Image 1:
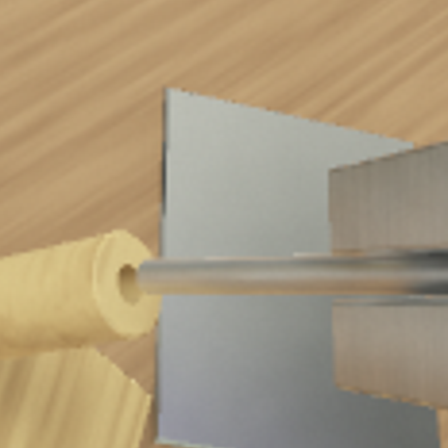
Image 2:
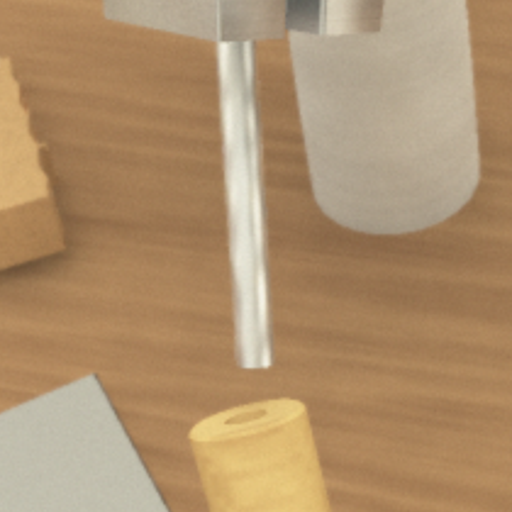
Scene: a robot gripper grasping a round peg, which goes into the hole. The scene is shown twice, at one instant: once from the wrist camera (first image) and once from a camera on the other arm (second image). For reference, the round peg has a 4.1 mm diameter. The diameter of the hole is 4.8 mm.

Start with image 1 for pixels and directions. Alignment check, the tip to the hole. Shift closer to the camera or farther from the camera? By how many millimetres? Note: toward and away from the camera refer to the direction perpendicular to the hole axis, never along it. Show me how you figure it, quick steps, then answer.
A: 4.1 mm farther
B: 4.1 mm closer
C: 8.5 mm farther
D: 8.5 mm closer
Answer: Image 1: tip at (149, 276), hole at (130, 284)
Image 2: tip at (255, 364), hole at (246, 417)
Let g be the gap along the axis, d the offset away from image 1's camera, and s the offset downward in image 1
s ≈ -0.4 mm
In image 1 it looks 2.3 mm out along the axis: 0.79 g + 0.61 d = 2.3
In image 2 it looks 2.4 mm across the axis (right is positive): -0.66 d + 0.75 s = 2.4
Solving: g = 6.1 mm, d = -4.1 mm
=> A
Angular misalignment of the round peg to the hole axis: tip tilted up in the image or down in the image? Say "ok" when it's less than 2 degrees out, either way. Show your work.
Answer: Tip at (149, 276)
30 mm back along its center line: (371, 274)
If it were straight, that would be at (385, 230)
The difference has a component of 40.8 px down in the image
At about 10.08 px/mm, that's 40.8 / 10.08 = 4.0 mm
Its rear end leans asin(4.0 / 30) = 8° that way, so its tip points up in the image
=> Up
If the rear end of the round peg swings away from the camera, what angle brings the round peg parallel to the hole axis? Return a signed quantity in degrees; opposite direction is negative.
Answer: 7
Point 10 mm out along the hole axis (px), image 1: (198, 270)
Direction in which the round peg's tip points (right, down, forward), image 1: [-0.68, 0.05, 0.73]
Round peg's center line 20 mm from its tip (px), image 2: (243, 170)
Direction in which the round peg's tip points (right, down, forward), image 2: [0.05, 0.96, 0.29]
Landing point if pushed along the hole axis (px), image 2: (269, 418)
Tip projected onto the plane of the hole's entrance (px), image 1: (108, 284)
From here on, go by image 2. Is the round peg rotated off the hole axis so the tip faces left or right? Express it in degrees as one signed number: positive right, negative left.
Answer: -11
